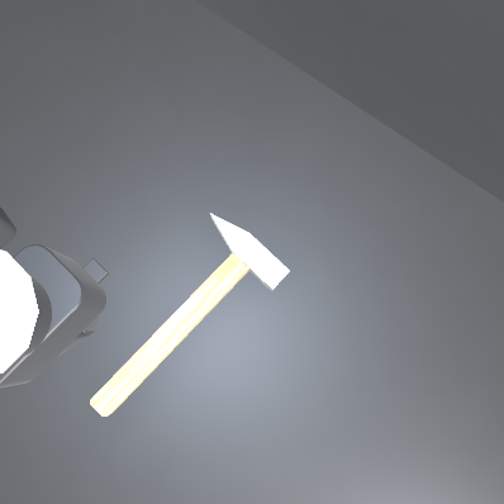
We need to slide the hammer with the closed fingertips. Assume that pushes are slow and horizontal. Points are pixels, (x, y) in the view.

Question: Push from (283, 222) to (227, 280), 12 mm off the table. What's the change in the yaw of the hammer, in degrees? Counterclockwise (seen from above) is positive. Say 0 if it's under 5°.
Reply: 0
